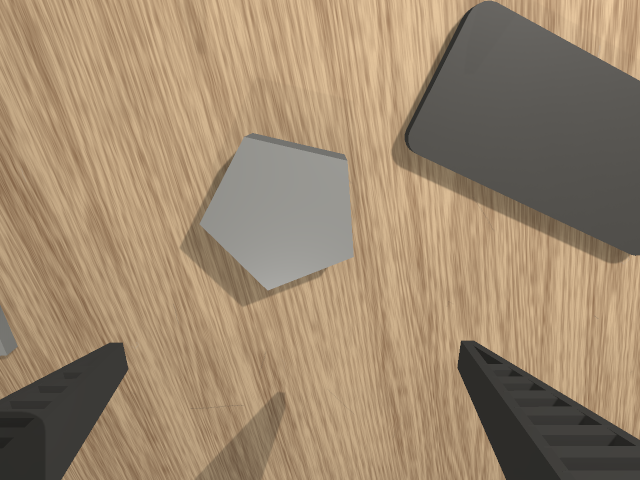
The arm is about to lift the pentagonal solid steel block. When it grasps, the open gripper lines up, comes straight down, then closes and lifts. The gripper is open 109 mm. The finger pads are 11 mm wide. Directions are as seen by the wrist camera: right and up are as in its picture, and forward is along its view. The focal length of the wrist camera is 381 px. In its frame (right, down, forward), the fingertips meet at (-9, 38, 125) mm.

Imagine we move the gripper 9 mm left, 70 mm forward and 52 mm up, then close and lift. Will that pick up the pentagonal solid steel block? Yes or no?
Yes

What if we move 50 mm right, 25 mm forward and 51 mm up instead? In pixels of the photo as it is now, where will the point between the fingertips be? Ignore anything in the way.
(423, 206)

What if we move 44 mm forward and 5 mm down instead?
(299, 336)

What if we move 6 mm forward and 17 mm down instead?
(293, 400)

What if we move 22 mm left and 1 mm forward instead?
(226, 353)

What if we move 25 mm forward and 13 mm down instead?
(296, 368)

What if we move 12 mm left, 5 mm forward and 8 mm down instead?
(257, 374)

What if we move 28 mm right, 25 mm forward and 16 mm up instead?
(367, 296)

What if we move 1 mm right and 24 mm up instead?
(294, 282)
